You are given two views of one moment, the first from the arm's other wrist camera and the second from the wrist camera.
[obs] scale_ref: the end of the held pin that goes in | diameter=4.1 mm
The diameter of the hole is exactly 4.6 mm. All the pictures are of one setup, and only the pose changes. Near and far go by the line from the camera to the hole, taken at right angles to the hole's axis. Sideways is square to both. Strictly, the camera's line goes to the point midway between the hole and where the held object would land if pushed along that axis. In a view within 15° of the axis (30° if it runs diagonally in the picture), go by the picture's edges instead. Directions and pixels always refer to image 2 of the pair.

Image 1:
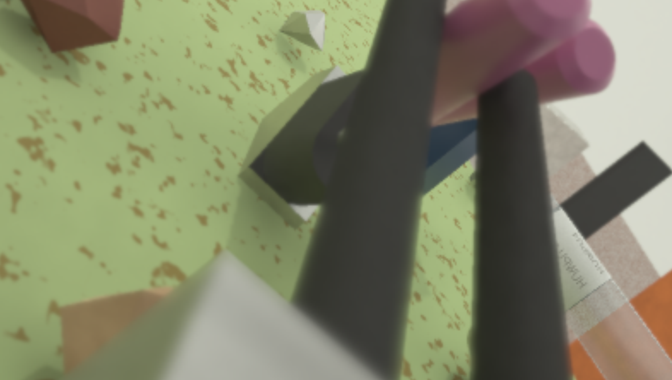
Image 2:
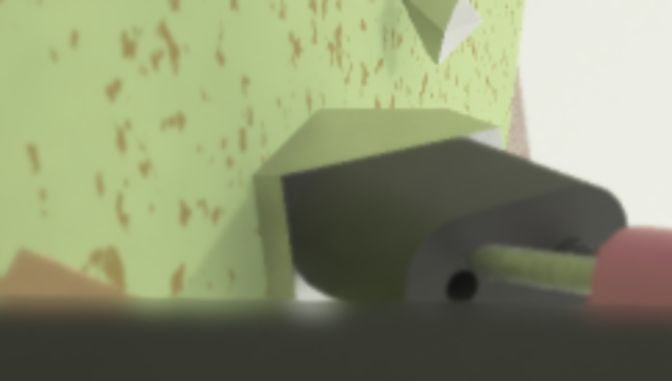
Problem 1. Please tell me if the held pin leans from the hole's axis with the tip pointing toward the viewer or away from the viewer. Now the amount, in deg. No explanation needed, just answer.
5 degrees away
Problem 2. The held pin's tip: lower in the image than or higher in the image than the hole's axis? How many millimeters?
3 mm higher
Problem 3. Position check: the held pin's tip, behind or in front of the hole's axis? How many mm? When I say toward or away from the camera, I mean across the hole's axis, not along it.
2 mm in front
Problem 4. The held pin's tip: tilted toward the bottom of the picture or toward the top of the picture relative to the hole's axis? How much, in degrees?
9 degrees down

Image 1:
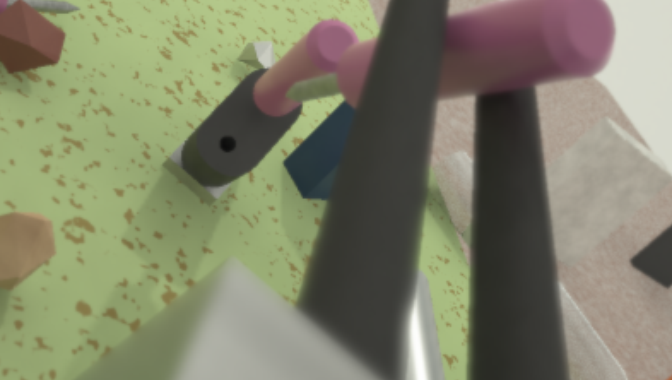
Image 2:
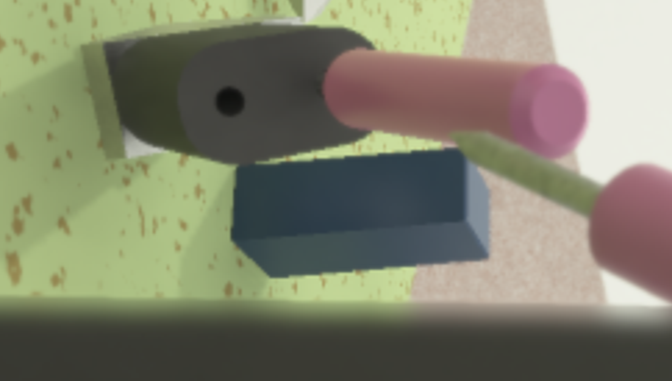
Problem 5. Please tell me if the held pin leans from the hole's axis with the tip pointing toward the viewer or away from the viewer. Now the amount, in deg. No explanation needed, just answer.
6 degrees toward
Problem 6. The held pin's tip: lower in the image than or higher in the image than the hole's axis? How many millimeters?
0 mm
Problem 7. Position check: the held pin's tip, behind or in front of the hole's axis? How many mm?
1 mm in front
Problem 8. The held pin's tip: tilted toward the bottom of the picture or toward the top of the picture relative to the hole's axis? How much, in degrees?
10 degrees up

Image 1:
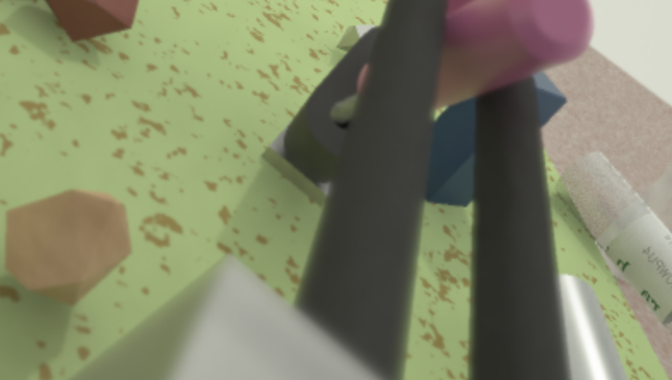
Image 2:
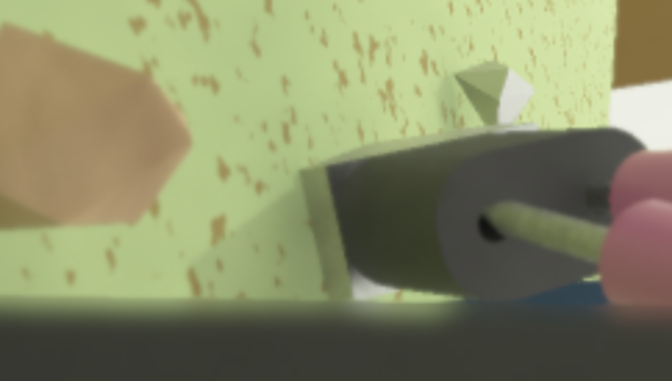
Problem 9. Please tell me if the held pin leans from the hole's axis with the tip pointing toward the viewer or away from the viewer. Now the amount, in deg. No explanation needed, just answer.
2 degrees toward
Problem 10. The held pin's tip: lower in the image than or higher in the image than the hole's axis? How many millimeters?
2 mm higher
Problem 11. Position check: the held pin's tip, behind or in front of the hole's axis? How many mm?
3 mm in front
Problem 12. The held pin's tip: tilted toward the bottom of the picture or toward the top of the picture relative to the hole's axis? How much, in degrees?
8 degrees up
